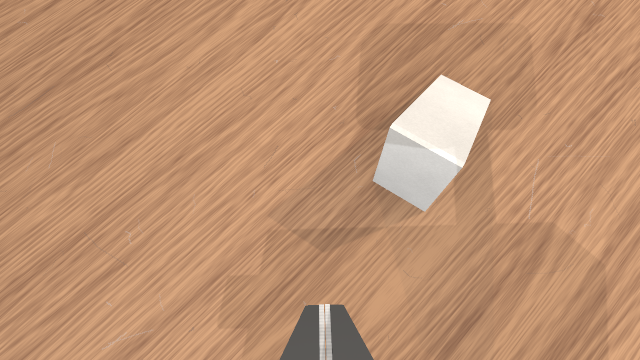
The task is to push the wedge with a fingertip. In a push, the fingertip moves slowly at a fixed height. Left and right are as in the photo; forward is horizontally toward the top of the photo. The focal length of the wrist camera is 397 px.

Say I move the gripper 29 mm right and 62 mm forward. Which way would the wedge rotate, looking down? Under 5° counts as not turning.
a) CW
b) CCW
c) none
a
